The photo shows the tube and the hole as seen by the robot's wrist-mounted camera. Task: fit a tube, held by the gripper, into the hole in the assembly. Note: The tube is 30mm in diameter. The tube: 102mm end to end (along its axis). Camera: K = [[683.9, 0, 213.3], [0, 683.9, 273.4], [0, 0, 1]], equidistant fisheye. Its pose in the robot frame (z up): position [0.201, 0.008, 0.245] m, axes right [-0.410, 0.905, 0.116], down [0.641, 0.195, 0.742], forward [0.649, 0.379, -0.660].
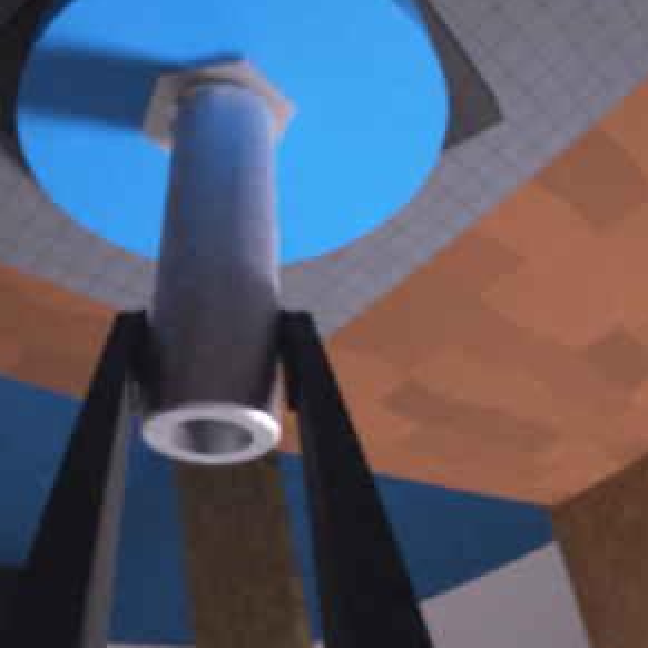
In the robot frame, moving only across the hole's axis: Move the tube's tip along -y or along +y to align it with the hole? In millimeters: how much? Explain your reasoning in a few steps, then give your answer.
Move right ≈ -2.3 mm, along [-0.42, 0.90, 0.12]
Move to the far side ≈ 2.0 mm, along [0.90, 0.43, -0.11]
y: -2.3 × 0.9 + 2.0 × 0.43 = -1.2 mm
Answer: 1.2 mm -y
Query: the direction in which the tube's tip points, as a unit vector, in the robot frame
[-0.12, 0.12, -0.99]
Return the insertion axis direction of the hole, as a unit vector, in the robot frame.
[-0.15, 0.06, -0.99]
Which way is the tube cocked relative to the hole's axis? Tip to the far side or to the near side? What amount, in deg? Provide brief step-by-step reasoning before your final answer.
If it were straight, the tube would be seen about 42° from end-on
It's seen about 39° from end-on
Its tail end leans 42 - 39 = 3° to the near side, so its tip points to the far side
Answer: 3 degrees to the far side
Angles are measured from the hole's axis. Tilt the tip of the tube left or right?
Left
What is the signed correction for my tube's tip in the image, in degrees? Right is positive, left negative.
-2°
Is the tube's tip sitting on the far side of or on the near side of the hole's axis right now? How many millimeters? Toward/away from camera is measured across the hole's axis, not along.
2.0 mm to the near side
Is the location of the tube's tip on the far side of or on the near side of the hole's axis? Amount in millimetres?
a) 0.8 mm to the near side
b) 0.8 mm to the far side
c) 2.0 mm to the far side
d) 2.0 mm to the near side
d
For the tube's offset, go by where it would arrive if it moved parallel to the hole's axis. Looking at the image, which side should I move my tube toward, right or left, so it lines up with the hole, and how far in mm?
Left, 2.3 mm
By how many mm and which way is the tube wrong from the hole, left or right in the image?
2.3 mm right
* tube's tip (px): (224, 123)
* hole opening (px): (216, 121)
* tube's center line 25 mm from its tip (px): (221, 180)
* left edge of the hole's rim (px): (168, 122)
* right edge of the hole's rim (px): (265, 121)
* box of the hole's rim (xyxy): [168, 83, 265, 156]
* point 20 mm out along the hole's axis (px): (216, 167)
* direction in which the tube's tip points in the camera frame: [0.04, -0.79, 0.62]
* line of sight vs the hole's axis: 42 degrees
